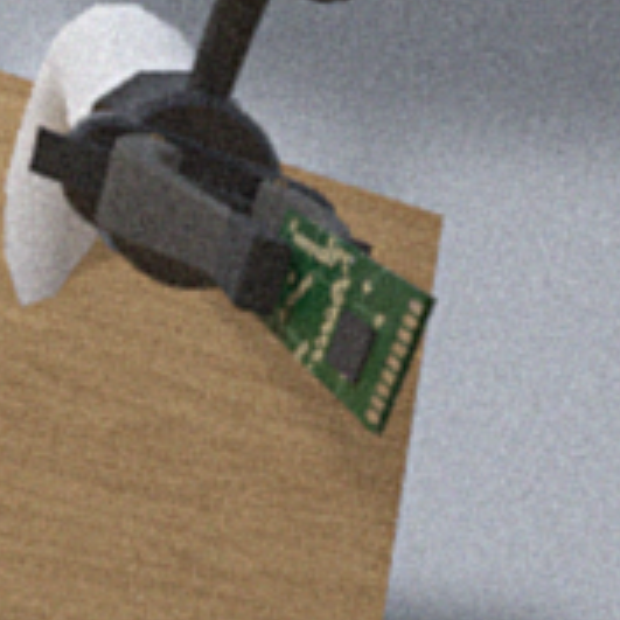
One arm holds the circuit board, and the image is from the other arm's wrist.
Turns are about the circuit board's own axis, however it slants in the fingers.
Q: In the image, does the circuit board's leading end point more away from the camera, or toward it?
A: Toward
